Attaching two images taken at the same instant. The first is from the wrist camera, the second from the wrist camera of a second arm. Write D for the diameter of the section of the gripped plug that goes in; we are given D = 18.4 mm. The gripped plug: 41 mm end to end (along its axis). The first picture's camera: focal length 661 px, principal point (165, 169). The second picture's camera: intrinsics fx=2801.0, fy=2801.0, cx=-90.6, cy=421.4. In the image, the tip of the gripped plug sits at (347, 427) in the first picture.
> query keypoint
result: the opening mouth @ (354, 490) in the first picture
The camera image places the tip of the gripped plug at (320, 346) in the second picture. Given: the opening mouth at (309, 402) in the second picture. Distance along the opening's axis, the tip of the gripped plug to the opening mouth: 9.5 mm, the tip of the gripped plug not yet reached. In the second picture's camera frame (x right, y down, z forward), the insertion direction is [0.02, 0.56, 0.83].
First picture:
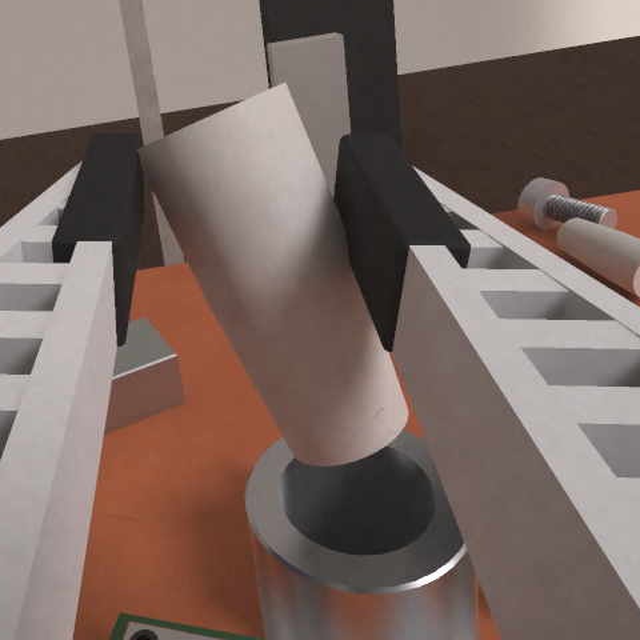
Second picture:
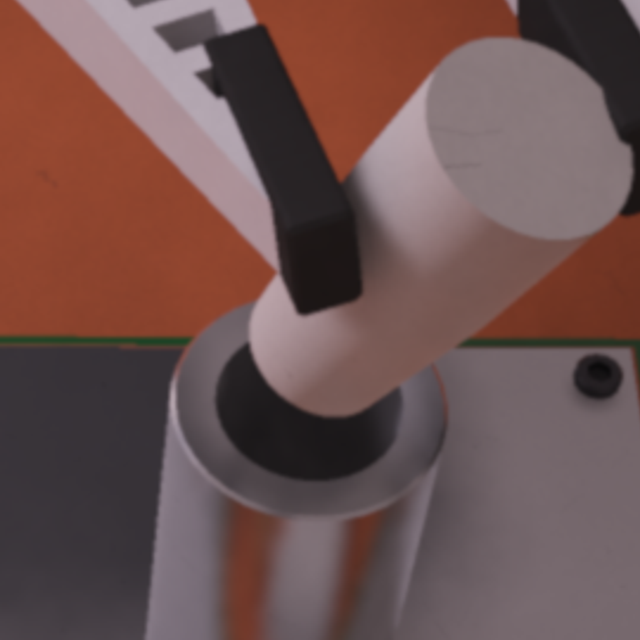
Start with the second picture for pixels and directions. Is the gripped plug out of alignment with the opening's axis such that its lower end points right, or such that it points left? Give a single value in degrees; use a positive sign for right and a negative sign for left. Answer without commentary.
-20
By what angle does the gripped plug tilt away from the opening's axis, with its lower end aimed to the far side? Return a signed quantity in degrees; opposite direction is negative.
+4
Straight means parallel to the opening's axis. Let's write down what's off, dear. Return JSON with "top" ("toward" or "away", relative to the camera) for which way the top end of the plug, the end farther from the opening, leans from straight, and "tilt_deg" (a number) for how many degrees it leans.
{"top": "toward", "tilt_deg": 4}
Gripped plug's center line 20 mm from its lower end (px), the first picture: (280, 277)
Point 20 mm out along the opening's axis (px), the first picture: (341, 352)
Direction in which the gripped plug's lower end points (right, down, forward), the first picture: [0.41, 0.91, 0.04]
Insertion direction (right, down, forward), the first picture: [0.16, 0.94, 0.29]
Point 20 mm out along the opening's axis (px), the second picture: (330, 281)
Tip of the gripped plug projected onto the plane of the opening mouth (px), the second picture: (310, 402)
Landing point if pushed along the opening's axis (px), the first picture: (353, 490)
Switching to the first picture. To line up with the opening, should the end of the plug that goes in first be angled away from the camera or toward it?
away
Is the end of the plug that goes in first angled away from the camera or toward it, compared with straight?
toward
